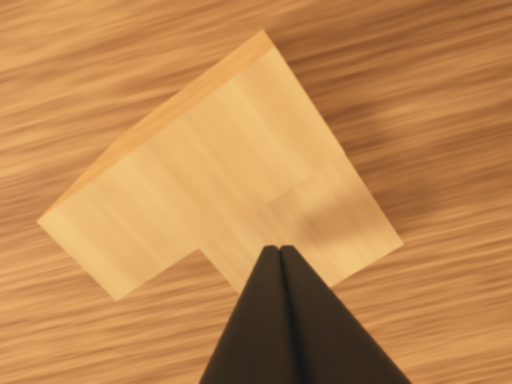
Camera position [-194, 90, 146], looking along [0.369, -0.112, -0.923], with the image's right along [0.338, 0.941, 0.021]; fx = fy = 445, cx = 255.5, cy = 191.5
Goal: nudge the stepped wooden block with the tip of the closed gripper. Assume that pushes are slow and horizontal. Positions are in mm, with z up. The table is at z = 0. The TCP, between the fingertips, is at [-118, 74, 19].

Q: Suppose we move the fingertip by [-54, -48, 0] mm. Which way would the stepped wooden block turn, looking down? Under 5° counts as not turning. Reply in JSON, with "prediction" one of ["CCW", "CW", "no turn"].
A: {"prediction": "CW"}

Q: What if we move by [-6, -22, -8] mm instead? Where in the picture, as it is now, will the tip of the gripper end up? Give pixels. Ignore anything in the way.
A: [212, 251]
